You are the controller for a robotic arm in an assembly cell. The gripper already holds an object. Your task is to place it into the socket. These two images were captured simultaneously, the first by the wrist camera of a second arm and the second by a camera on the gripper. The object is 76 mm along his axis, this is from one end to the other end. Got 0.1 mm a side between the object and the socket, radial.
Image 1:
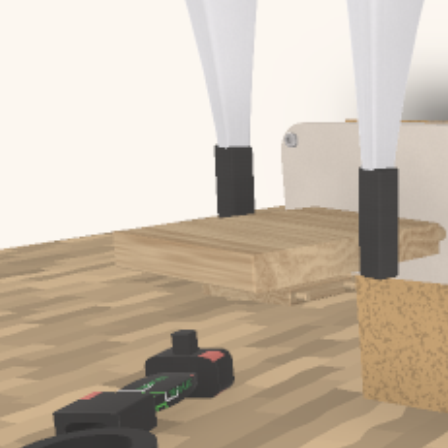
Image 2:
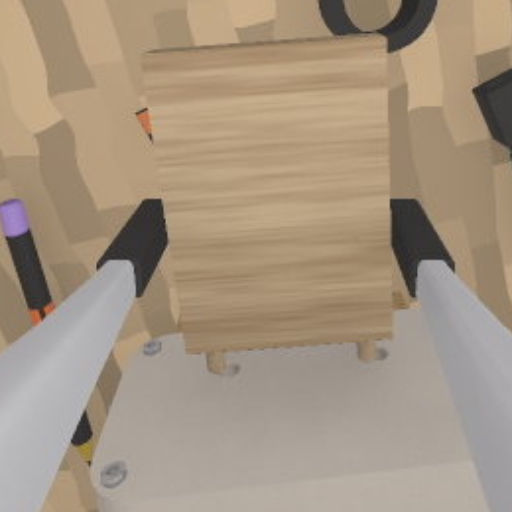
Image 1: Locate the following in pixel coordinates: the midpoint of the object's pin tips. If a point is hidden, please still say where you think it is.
[393, 226]

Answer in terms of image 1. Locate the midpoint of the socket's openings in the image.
[387, 227]

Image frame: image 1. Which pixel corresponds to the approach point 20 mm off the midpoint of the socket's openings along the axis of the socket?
[340, 235]

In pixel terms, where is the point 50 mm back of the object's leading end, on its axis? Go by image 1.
[265, 247]

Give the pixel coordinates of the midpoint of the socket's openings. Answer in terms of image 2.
[303, 360]

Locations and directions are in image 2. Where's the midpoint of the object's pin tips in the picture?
[292, 363]

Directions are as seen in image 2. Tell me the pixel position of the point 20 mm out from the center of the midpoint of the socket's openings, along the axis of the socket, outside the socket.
[297, 287]

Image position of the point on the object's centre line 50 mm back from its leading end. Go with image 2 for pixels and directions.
[274, 165]

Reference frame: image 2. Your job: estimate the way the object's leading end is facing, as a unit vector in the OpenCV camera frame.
[0.07, 0.96, 0.27]

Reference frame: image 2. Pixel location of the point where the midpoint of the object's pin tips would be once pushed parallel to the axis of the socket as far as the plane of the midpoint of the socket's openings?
[292, 363]

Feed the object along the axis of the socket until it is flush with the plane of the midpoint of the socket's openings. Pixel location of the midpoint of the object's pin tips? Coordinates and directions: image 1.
[394, 226]

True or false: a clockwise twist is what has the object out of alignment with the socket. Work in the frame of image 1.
True

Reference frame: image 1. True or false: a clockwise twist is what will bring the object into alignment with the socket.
False

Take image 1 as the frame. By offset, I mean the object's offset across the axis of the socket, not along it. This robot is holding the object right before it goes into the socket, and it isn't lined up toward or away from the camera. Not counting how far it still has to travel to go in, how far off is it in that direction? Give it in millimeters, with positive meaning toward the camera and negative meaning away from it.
+2.8 mm

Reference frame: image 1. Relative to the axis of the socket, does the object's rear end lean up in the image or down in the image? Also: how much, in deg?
0°

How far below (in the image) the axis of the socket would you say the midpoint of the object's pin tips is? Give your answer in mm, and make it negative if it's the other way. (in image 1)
-0.1

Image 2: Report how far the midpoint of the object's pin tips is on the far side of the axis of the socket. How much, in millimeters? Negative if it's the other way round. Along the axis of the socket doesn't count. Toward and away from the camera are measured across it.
-0.7
